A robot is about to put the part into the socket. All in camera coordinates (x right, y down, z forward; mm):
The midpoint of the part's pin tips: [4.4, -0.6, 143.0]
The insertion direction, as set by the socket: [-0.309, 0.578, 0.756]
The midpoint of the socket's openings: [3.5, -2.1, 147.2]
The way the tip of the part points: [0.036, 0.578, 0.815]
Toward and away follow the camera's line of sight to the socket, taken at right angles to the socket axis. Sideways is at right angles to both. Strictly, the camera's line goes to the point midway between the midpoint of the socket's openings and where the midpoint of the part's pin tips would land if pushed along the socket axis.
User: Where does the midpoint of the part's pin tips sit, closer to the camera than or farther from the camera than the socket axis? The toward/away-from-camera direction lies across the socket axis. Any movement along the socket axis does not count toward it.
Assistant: closer
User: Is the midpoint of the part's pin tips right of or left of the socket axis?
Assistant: right
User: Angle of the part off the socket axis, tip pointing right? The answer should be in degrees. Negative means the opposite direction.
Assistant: 17.4
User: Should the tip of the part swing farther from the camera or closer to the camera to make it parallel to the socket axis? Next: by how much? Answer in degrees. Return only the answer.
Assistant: closer, 10.3°
